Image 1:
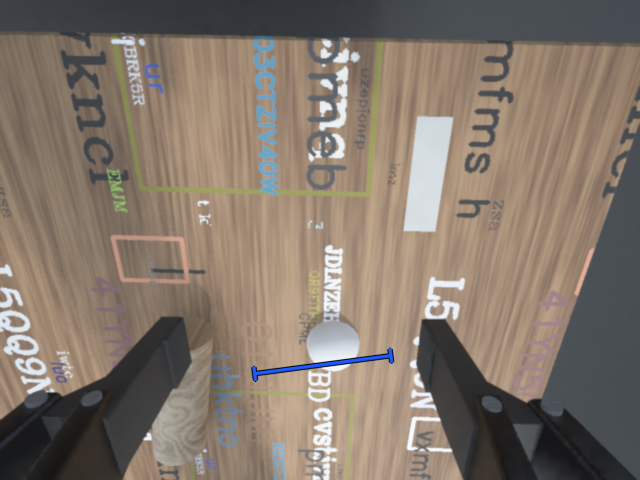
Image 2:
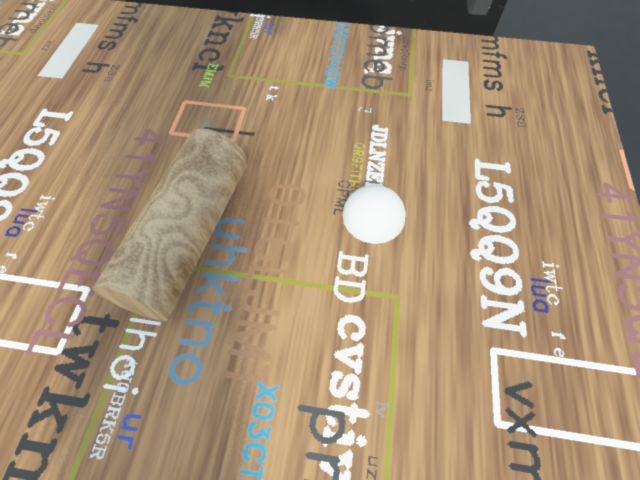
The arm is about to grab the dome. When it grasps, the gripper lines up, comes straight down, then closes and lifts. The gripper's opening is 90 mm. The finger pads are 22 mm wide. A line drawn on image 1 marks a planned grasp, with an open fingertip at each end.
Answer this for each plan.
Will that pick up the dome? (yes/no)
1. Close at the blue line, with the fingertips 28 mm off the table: no
